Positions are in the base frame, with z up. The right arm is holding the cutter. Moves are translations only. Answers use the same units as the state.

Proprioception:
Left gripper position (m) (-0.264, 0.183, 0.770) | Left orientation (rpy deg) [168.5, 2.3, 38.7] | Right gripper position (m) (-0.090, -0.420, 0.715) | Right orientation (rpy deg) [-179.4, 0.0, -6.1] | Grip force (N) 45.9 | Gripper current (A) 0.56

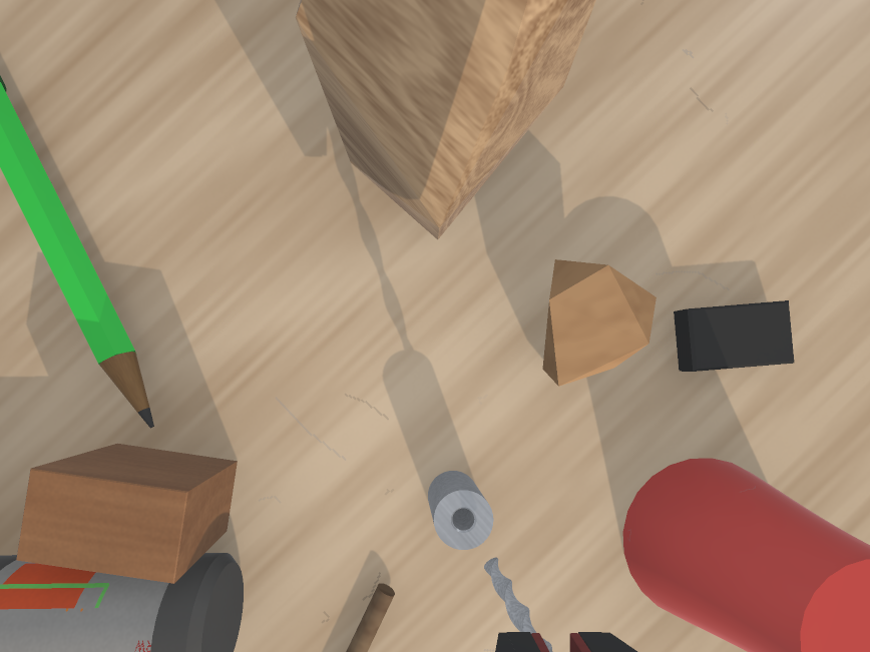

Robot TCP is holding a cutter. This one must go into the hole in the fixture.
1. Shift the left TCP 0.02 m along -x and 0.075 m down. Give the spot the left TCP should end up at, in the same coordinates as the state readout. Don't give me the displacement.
(-0.284, 0.183, 0.695)

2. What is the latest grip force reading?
45.9 N
